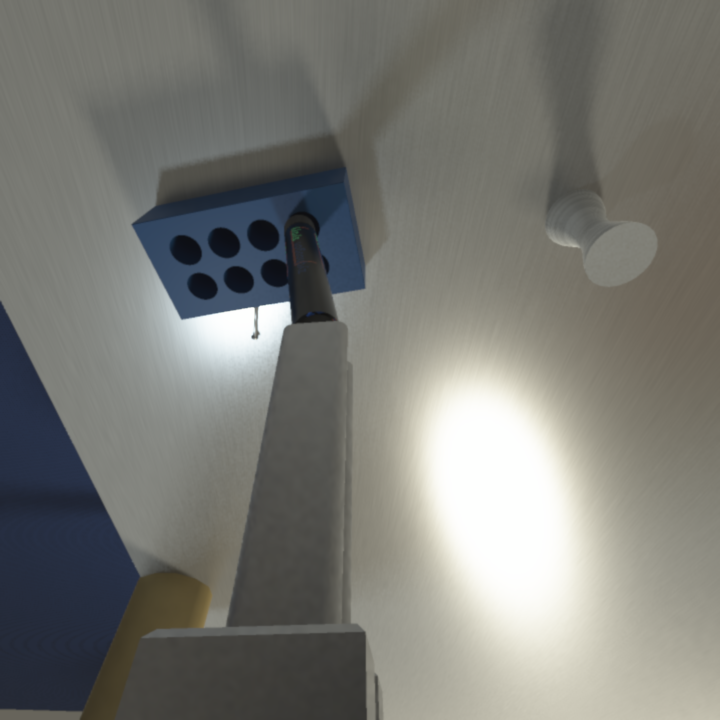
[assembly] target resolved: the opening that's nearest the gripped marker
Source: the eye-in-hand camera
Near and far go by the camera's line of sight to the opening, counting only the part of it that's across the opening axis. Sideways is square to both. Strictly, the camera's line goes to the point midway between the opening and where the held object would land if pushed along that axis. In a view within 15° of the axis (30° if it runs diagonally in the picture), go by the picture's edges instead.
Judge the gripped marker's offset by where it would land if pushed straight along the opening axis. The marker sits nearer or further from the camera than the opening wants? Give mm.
Further, 0.9 mm.

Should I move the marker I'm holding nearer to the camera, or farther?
I should move it nearer.

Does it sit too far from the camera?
Yes.

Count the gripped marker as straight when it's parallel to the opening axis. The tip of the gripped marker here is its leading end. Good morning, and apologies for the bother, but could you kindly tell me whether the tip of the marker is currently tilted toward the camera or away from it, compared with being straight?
Away

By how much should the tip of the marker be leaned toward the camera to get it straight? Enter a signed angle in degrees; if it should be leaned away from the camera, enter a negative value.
5°

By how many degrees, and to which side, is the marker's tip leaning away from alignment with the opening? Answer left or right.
9 degrees, left

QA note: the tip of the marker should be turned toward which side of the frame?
Right

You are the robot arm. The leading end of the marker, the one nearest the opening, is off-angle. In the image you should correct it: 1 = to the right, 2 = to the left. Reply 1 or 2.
1

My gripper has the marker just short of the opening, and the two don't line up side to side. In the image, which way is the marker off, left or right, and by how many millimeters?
Left, 1.4 mm
